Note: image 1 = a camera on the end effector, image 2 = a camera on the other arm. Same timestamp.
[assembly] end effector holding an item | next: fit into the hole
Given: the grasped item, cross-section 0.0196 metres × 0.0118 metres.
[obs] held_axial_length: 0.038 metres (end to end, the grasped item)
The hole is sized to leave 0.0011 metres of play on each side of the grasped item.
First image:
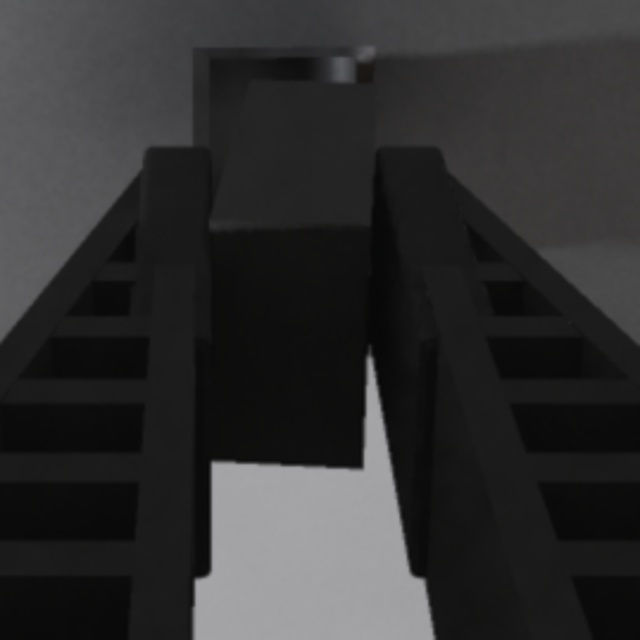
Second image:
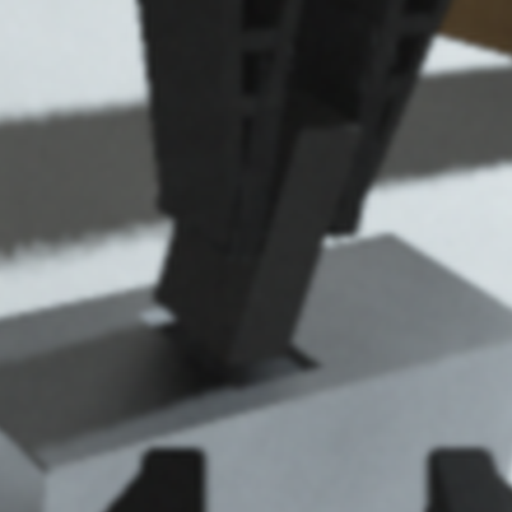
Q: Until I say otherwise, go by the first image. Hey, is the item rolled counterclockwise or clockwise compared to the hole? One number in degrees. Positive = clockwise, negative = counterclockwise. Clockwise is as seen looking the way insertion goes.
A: 0

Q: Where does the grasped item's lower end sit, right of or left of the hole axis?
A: right

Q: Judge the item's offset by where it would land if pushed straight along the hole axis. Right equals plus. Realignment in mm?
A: -3 mm

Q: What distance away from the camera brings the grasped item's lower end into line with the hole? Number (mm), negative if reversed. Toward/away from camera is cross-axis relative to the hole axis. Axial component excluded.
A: 0

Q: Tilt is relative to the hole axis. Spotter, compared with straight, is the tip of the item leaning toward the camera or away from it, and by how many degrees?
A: Away from the camera, 4°

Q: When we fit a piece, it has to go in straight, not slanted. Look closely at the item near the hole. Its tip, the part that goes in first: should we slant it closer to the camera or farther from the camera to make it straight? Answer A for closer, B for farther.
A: A

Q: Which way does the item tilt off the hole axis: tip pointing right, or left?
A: right

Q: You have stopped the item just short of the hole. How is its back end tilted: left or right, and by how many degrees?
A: Left, 6°
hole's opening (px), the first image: (282, 170)
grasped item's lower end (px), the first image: (311, 180)
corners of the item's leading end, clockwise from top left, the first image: (250, 78), (376, 82), (371, 279), (248, 274)
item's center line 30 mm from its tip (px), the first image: (293, 305)
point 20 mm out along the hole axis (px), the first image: (295, 259)
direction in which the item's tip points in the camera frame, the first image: [0.10, -0.27, 0.96]
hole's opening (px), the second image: (229, 340)
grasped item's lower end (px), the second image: (218, 329)
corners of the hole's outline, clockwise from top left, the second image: (151, 316), (222, 300), (309, 364), (237, 383)
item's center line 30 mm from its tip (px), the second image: (273, 150)
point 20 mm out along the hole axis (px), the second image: (248, 222)
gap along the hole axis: 2 mm
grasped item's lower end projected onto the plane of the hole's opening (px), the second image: (215, 343)
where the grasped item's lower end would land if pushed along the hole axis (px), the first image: (309, 170)

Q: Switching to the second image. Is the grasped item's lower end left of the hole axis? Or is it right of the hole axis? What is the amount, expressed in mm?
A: left, 2 mm

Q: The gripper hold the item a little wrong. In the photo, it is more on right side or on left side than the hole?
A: Left side

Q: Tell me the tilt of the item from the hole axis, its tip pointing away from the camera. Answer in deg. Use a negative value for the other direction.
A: -2

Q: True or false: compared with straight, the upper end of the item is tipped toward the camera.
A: False
